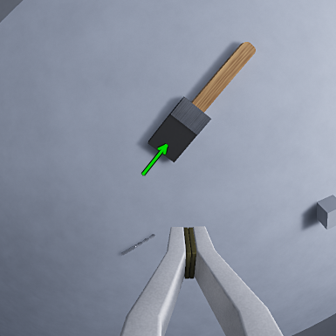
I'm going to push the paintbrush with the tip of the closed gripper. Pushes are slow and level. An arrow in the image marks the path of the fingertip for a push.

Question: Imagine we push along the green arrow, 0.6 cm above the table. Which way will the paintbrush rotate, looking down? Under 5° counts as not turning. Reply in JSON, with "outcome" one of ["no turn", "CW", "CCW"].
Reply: {"outcome": "no turn"}
